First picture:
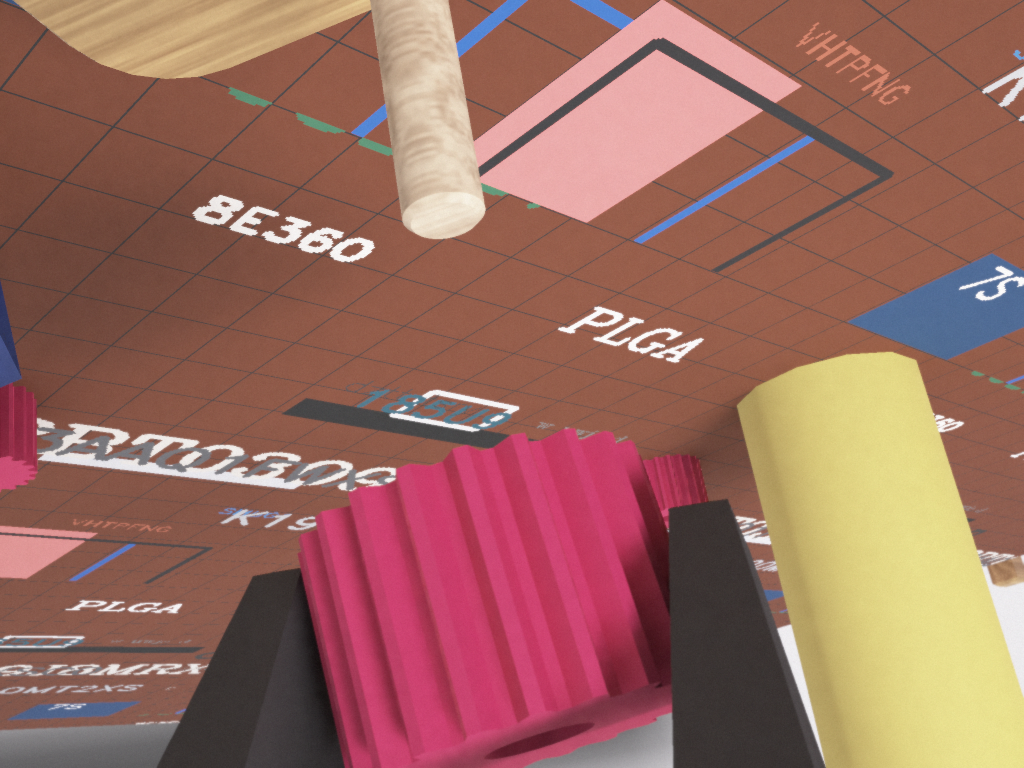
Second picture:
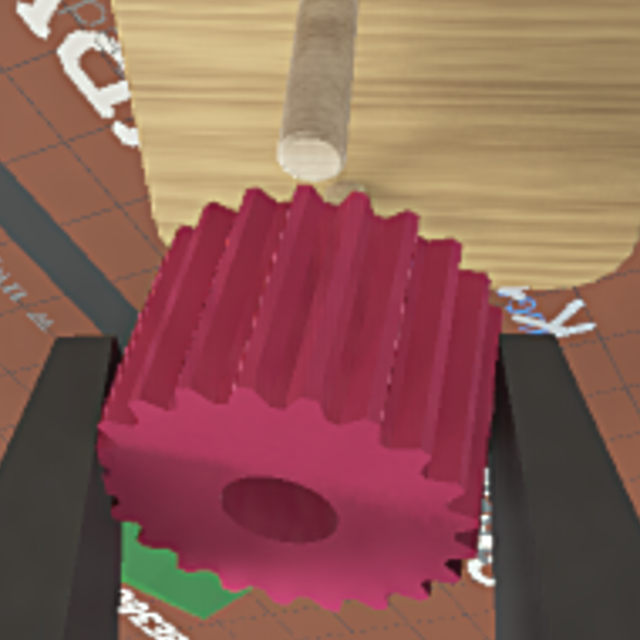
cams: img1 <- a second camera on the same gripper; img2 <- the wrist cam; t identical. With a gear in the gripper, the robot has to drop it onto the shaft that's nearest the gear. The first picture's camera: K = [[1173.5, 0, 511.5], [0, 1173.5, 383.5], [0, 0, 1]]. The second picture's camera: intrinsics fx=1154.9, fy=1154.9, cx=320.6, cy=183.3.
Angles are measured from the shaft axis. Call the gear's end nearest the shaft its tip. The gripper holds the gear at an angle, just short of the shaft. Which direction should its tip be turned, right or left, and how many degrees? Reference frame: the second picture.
Left, 7 degrees

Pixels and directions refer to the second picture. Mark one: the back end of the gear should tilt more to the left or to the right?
right

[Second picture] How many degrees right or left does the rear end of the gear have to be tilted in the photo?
7° right.

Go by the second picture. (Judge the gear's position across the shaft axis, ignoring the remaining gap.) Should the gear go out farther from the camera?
Yes

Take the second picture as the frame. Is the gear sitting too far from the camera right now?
No

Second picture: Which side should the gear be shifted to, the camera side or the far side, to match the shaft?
The far side, 4.9 mm.

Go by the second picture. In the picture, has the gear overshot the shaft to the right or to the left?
It has overshot to the right.
